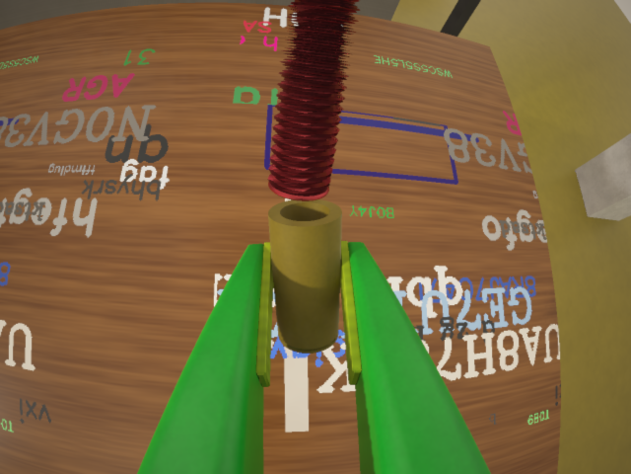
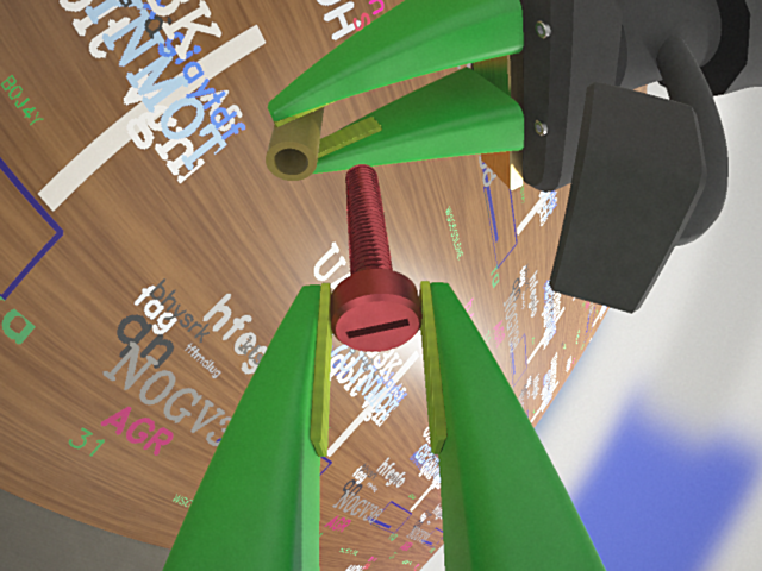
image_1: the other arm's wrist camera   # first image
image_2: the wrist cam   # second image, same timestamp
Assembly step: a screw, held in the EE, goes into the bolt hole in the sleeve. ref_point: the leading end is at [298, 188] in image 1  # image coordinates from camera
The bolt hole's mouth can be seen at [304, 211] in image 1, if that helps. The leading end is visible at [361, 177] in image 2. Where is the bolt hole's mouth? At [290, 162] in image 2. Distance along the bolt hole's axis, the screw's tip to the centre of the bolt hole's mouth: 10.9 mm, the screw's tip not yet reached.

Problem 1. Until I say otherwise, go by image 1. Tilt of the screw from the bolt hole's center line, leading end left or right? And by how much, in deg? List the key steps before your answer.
Leading end at [298, 188]
20 mm back along its center line: [321, 26]
If it were straight, that would be at [294, 26]
The difference has a component of 25.9 px right
At about 8.94 px/mm, that's 25.9 / 8.94 = 2.9 mm
Its rear end leans asin(2.9 / 20) = 8° that way, so its leading end points left
Final answer: left, 8°

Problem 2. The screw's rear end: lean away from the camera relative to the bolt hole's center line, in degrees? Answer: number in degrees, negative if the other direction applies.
-6

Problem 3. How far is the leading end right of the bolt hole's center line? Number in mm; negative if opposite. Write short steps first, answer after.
Leading end at [298, 188], bolt hole at [304, 211]
Gap along the axis ≈ 10.9 mm
Pushed straight in, it lands at [300, 263]
Its miss has a component of 5.6 px left
Scale that way ≈ 6.13 px/mm
Offset = 5.6 / 6.13 = 0.9 mm
Final answer: -0.9

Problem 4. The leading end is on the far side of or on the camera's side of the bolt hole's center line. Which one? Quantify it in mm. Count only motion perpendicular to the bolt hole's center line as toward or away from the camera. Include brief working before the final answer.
Image 1: leading end at [298, 188], bolt hole at [304, 211]
Image 2: leading end at [361, 177], bolt hole at [290, 162]
Let g be the gap along the axis, d the offset away from image 1's camera, and s the offset to the right in image 1
s ≈ -0.9 mm
In image 1 it looks 2.9 mm out along the axis: 0.93 g + 0.37 d = 2.9
In image 2 it looks 17.2 mm across the axis (right is positive): -0.87 d - 0.49 s = 17.2
Solving: g = 10.8 mm, d = -19.3 mm
Final answer: camera's side, 19.3 mm
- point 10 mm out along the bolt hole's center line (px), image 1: [303, 159]
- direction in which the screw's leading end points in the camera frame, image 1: [-0.14, 0.84, 0.52]
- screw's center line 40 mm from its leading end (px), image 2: [374, 303]
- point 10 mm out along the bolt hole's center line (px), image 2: [286, 187]
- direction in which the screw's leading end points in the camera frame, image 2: [-0.09, -0.73, 0.68]
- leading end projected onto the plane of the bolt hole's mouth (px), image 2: [361, 149]
